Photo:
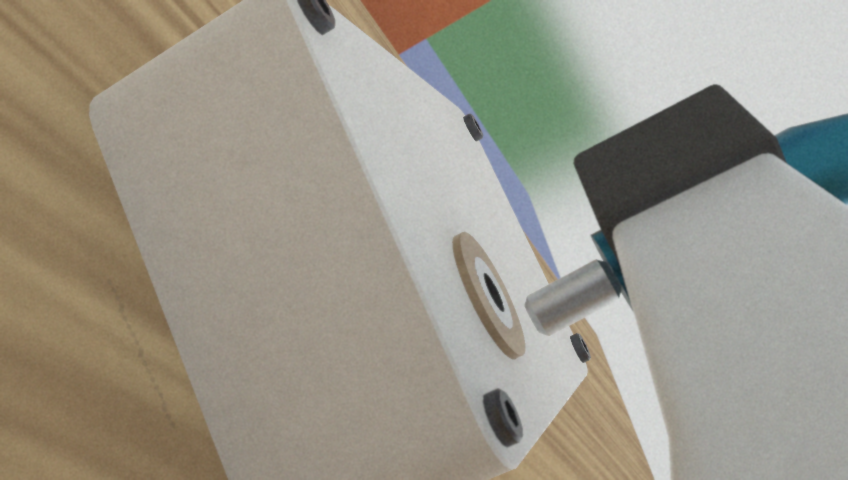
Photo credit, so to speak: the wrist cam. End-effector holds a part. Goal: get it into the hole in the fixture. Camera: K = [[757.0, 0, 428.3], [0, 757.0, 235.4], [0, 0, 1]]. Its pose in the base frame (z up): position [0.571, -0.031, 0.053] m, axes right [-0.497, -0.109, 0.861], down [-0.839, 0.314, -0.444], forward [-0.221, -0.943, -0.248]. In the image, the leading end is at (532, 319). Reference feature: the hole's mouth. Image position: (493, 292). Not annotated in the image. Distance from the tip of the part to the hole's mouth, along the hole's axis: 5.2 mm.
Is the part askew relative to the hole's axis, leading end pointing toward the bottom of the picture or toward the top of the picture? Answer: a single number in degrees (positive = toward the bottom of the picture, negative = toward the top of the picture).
3

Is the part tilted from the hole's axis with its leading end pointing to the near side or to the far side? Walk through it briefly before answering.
If it were straight, the part would be seen about 80° from end-on
It's seen about 86° from end-on
Its tail end leans 86 - 80 = 6° to the far side, so its leading end points to the near side
Final answer: Near side

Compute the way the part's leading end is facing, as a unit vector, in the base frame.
[-0.01, 0.12, -0.99]

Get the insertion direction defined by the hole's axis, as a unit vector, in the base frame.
[0.00, 0.00, -1.00]

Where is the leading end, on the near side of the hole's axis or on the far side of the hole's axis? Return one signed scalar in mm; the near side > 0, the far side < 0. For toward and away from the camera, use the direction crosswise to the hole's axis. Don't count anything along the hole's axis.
11.0

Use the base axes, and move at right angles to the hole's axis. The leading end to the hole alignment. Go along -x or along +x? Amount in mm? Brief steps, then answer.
Move toward the bottom of the picture ≈ -5.2 mm, along [-0.93, 0.36, 0.00]
Move to the far side ≈ 11.0 mm, along [-0.36, -0.93, 0.00]
x: -5.2 × -0.93 + 11.0 × -0.36 = 0.9 mm
Final answer: +x, 0.9 mm
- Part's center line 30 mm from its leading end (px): (760, 197)
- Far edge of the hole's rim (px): (497, 291)
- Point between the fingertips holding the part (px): (686, 211)
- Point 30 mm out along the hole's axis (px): (700, 192)
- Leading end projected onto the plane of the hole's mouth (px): (494, 336)
